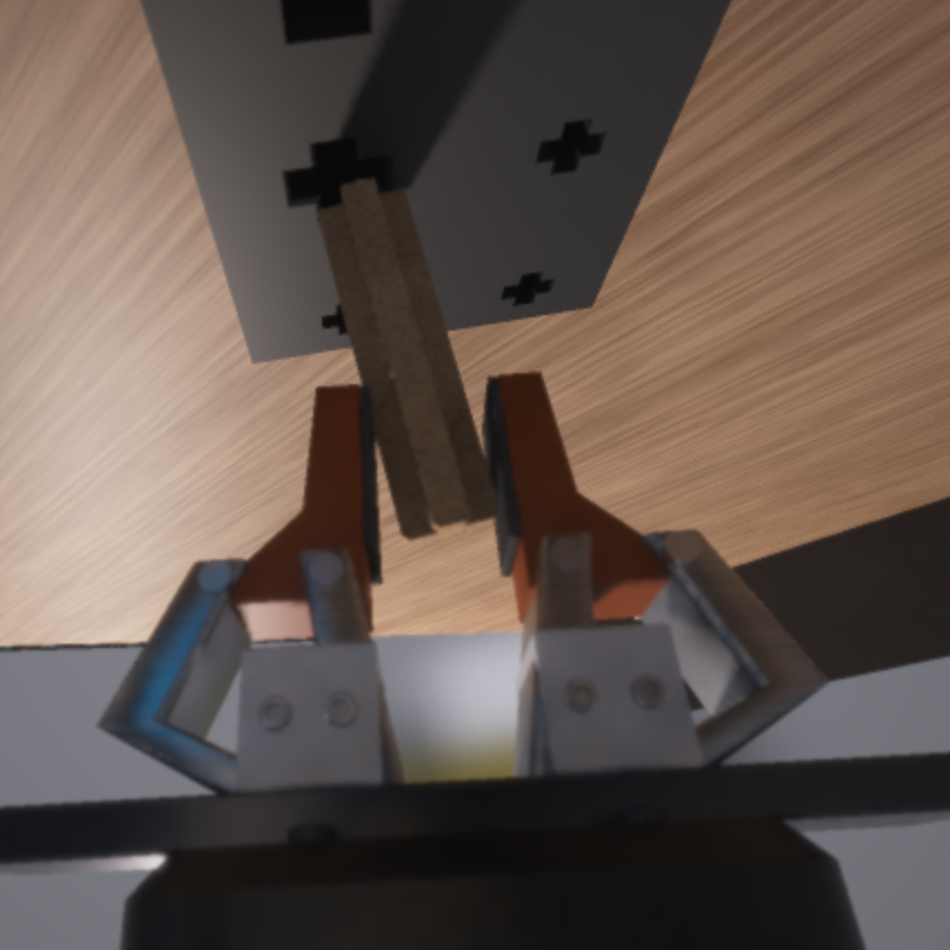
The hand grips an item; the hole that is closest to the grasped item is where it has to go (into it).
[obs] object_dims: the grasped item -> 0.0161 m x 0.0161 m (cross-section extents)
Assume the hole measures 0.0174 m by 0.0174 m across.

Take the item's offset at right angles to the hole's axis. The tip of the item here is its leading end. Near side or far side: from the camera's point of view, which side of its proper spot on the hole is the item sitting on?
Far side
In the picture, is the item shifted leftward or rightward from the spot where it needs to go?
It's shifted rightward.
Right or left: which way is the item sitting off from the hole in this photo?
right
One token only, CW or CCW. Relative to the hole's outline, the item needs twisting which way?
CW
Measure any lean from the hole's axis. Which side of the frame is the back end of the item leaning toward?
Right
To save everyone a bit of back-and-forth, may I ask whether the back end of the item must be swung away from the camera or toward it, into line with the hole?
Toward
